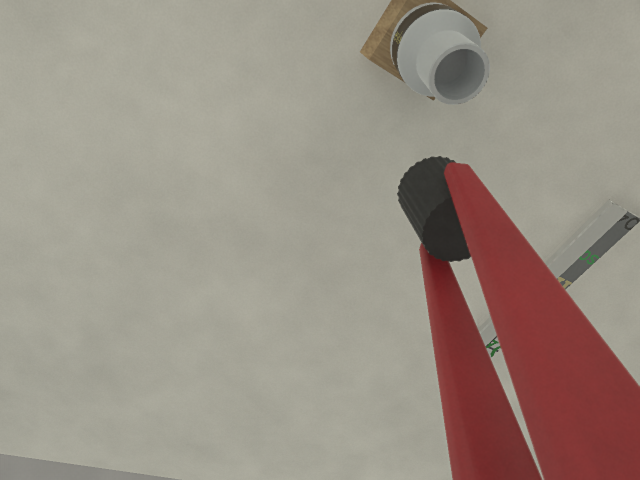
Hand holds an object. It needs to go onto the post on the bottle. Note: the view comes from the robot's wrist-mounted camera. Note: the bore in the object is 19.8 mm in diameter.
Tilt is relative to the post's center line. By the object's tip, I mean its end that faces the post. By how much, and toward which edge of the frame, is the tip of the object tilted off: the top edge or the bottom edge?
3.6° toward the bottom edge
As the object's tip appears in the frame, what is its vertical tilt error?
Tip tilted down
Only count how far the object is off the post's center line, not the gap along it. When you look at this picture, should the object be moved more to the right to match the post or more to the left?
right
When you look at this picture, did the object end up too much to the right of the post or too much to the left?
left
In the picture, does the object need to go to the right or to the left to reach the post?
It needs to go to the right.
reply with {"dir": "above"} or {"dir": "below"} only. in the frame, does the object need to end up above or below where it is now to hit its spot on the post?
{"dir": "above"}
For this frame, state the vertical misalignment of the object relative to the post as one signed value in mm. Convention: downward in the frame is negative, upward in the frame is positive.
-38 mm
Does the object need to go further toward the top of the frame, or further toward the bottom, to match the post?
Further toward the top
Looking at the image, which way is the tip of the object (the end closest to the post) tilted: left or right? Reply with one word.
left
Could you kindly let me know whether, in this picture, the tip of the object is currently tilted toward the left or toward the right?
The tip is tilted toward the left.
